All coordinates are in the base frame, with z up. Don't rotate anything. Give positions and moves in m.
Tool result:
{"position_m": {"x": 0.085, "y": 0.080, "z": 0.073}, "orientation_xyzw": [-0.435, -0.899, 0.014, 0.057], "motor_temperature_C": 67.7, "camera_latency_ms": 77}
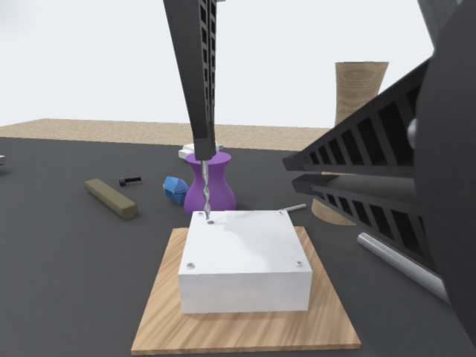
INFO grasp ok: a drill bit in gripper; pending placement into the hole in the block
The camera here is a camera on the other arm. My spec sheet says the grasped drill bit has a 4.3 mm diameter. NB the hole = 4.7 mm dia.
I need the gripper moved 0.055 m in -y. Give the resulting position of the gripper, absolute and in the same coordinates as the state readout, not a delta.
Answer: {"x": 0.085, "y": 0.025, "z": 0.073}
